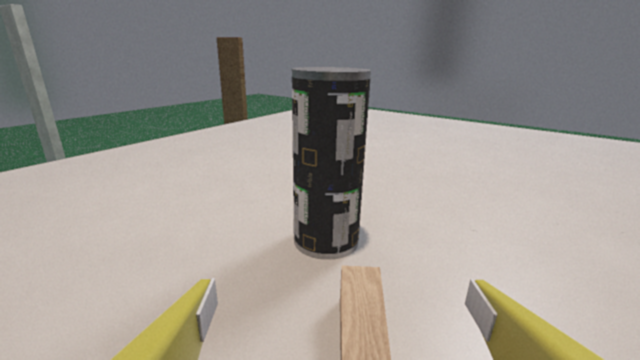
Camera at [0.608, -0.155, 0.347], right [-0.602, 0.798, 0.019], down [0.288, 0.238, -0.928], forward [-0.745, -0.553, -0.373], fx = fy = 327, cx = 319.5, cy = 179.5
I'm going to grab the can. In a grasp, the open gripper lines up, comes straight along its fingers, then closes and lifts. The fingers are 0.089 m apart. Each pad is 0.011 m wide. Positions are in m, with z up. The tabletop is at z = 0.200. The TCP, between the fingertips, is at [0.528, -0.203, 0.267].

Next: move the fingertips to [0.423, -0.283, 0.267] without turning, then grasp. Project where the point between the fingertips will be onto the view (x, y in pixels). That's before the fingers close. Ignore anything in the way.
[331, 166]

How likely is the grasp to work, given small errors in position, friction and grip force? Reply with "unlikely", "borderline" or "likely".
likely
